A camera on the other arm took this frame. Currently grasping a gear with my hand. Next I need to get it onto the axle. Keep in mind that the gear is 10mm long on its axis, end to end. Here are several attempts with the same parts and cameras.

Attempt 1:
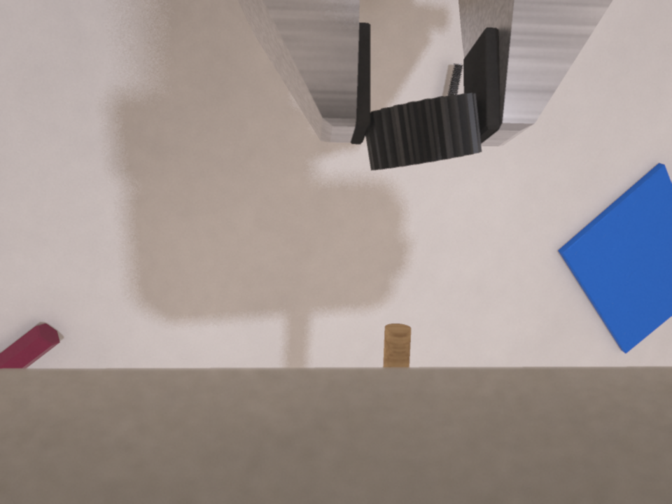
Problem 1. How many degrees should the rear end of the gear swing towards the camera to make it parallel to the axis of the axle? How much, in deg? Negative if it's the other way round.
-3.3

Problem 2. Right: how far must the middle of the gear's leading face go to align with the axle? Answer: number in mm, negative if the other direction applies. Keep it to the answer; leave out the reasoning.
-3

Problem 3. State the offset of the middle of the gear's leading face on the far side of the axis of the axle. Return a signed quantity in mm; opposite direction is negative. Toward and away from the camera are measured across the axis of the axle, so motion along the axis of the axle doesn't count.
2
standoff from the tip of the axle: 31 mm

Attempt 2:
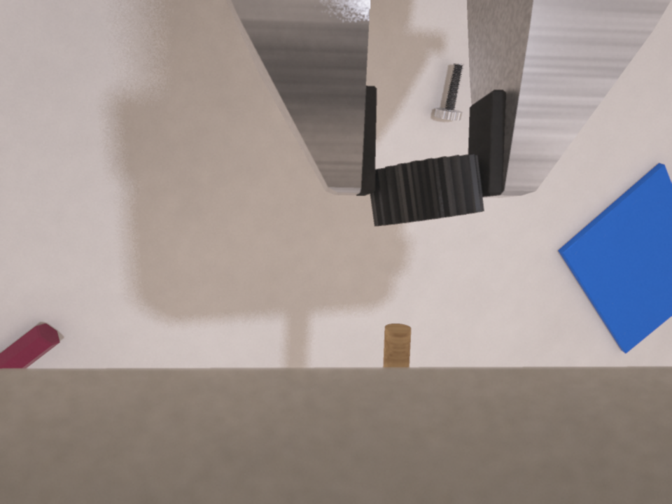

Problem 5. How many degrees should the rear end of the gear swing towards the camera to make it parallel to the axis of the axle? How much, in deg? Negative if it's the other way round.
4.4

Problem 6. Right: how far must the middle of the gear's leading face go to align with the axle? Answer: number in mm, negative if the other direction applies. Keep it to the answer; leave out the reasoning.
-5

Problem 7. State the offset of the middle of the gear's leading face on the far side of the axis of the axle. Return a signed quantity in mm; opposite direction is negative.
1
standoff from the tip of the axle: 21 mm

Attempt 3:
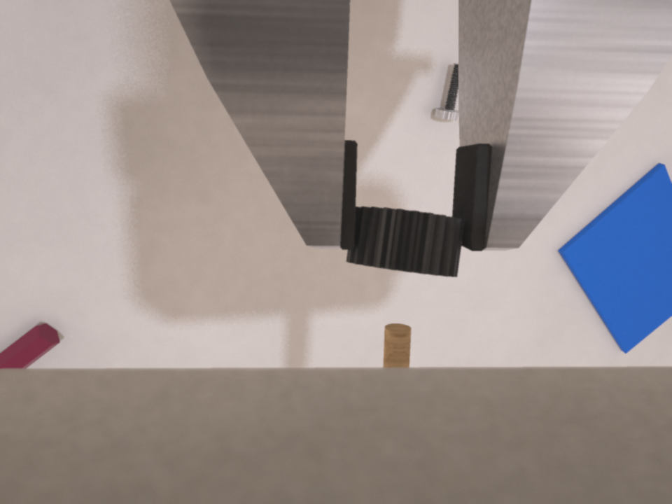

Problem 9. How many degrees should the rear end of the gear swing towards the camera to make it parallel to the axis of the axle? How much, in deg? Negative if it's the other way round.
9.7

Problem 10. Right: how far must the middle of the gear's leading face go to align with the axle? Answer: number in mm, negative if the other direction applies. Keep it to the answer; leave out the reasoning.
0

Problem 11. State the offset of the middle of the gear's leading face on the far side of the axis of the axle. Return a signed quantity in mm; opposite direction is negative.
-3
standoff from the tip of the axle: 12 mm

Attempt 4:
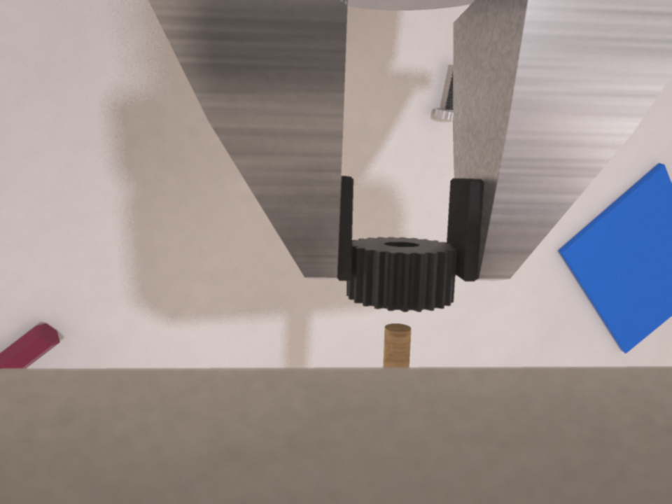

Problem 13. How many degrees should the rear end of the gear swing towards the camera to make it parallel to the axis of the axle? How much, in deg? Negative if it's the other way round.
0.0

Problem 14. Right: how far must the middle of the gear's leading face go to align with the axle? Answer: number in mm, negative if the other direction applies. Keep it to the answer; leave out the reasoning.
0

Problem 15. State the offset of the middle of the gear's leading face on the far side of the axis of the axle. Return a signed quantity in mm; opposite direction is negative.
0
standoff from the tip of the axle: 6 mm

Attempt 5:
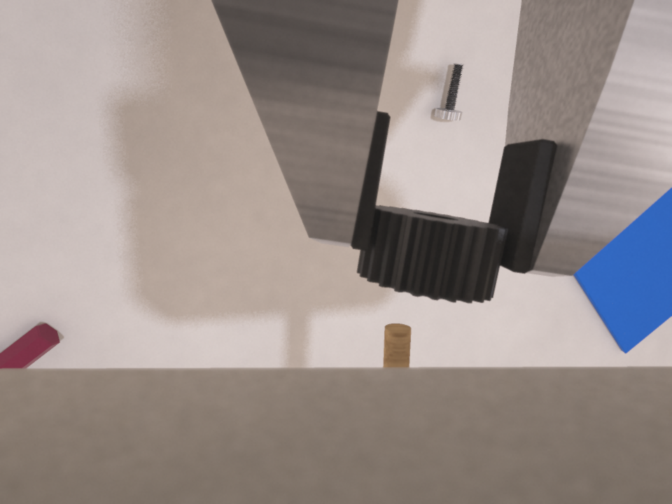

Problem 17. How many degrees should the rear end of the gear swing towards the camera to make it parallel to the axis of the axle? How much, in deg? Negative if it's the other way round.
1.4

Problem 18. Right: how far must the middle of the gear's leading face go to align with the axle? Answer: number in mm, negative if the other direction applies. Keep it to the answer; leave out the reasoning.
-4

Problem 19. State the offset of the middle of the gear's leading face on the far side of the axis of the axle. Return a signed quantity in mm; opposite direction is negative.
-17
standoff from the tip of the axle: 13 mm

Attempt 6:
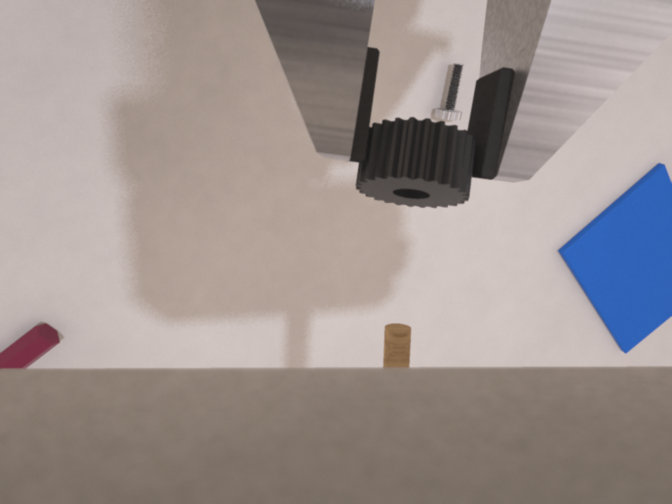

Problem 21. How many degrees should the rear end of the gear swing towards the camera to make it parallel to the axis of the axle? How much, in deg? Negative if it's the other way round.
17.2

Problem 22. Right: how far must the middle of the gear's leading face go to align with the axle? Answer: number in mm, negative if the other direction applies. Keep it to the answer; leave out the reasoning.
-1

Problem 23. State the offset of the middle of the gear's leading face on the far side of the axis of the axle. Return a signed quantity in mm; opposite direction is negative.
-2
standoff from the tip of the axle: 25 mm

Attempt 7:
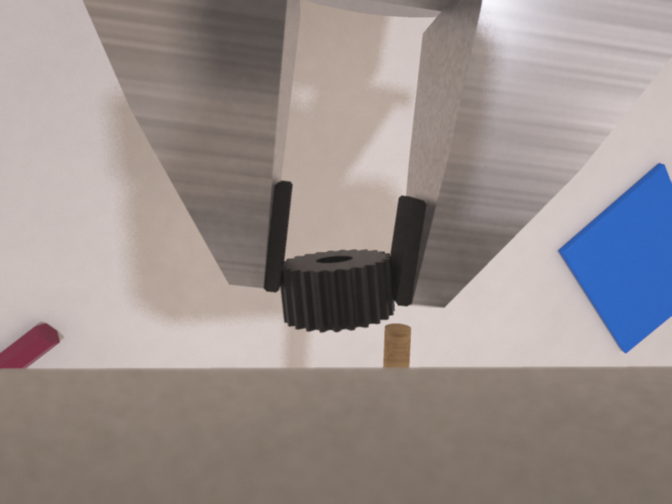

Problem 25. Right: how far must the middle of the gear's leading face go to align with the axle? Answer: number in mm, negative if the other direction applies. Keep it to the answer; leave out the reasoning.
11

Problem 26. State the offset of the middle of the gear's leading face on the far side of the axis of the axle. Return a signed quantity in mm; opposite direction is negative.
-5
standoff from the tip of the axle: 4 mm

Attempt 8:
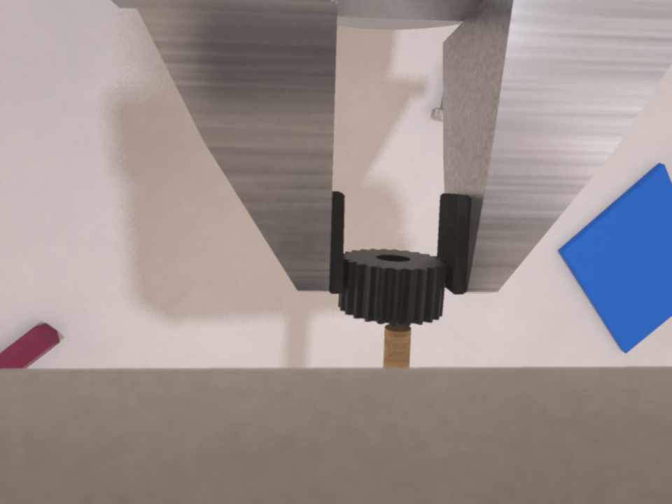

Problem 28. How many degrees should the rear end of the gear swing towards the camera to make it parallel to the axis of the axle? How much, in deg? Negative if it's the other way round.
-0.4

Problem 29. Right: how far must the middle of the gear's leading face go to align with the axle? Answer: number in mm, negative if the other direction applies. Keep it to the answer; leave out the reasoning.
2

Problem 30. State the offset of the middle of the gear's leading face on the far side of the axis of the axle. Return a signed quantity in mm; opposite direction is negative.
2
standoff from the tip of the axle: 3 mm
